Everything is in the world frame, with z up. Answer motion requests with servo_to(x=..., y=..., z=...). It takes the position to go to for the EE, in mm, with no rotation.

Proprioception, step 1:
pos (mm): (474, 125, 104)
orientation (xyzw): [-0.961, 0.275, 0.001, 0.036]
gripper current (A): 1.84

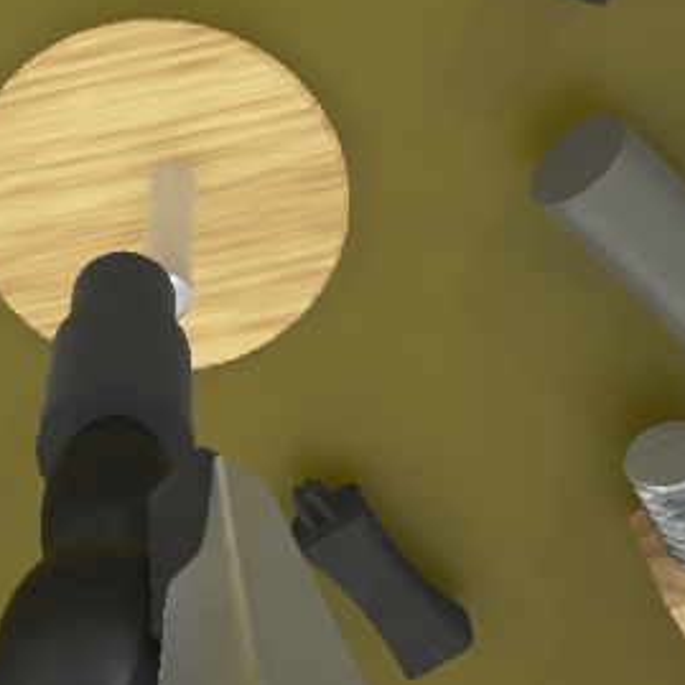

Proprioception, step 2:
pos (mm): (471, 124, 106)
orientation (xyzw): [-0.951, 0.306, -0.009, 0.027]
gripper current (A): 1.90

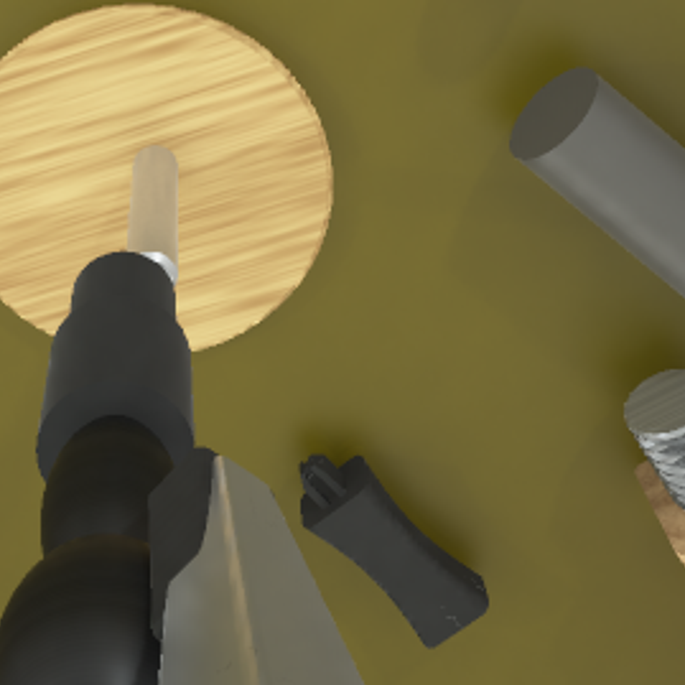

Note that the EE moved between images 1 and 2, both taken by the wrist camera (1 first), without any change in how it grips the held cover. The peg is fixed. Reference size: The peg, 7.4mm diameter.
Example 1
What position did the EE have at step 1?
(474, 125, 104)
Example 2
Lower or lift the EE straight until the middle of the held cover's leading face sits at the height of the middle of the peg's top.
servo_to(x=471, y=124, z=99)
